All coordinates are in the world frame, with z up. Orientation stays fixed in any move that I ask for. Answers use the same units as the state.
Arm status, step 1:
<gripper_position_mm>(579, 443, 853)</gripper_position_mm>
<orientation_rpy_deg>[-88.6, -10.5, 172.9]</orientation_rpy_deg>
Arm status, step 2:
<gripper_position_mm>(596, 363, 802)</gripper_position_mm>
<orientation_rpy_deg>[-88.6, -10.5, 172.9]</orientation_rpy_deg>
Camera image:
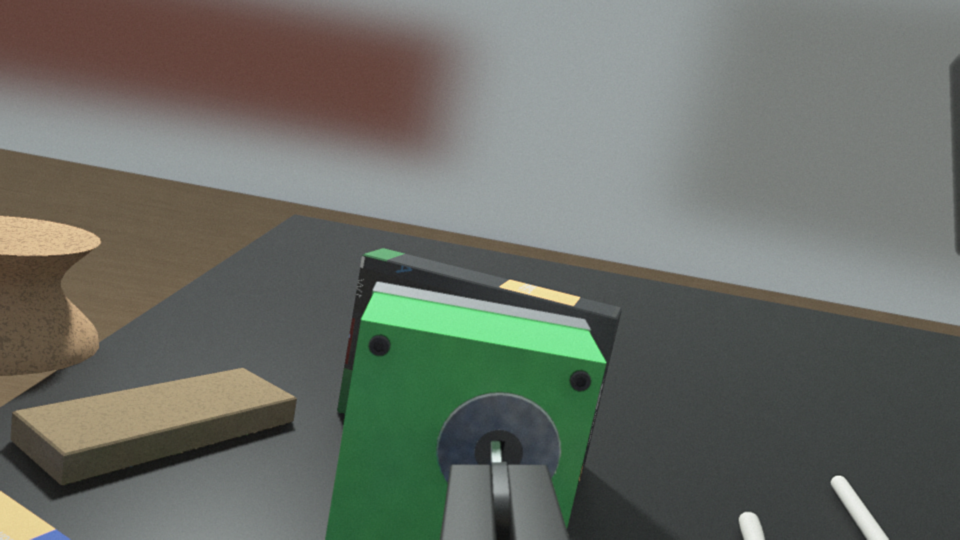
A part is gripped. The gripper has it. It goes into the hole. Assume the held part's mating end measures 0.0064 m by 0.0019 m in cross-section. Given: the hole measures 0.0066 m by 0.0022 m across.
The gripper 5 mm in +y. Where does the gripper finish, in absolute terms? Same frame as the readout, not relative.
(596, 368, 802)
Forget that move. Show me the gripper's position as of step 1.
(579, 443, 853)
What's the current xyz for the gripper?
(596, 363, 802)
